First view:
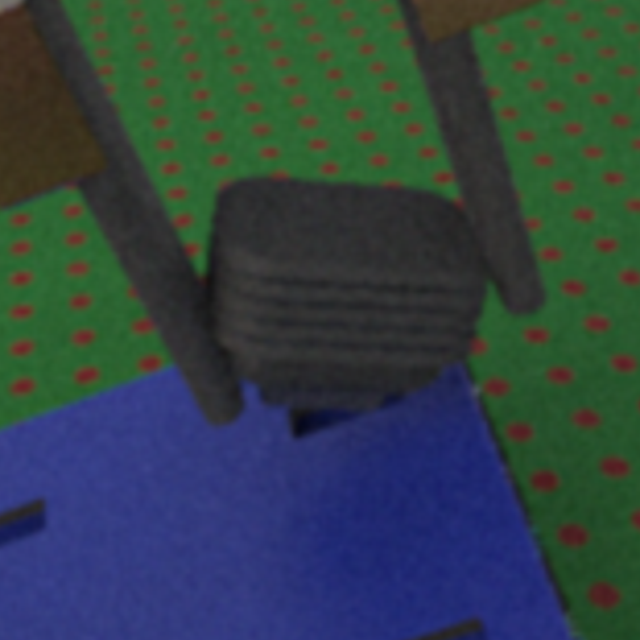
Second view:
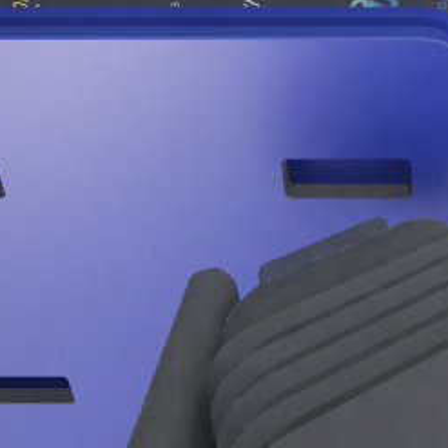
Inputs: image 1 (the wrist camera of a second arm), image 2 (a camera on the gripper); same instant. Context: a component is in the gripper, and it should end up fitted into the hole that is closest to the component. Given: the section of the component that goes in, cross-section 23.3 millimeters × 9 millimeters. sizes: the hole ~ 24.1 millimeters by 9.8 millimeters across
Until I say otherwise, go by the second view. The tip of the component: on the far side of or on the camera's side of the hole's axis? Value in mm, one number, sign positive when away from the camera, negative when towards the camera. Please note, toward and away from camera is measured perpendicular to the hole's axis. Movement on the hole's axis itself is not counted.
7.7
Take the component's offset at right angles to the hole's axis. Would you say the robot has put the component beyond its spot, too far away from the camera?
Yes
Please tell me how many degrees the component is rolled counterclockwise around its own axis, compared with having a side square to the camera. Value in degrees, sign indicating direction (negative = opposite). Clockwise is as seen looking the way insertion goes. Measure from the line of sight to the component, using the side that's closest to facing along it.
-13
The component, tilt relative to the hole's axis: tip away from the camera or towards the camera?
Away
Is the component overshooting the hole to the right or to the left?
left
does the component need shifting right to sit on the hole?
yes
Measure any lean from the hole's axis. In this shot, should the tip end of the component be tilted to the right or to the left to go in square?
It should be tilted to the right.
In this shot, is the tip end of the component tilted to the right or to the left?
It's tilted to the left.
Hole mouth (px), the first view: (345, 404)
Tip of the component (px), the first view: (317, 394)
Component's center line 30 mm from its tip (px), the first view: (346, 259)
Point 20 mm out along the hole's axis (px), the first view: (312, 331)
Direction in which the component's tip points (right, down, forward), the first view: [-0.15, 0.84, 0.52]
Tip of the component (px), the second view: (323, 257)
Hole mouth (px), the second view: (347, 178)
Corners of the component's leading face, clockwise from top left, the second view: (259, 265), (379, 215), (381, 250), (264, 301)
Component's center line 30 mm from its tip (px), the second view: (395, 411)
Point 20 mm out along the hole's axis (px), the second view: (331, 272)
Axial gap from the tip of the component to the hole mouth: 11.1 mm
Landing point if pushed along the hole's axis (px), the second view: (332, 207)
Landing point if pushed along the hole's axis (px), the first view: (336, 434)
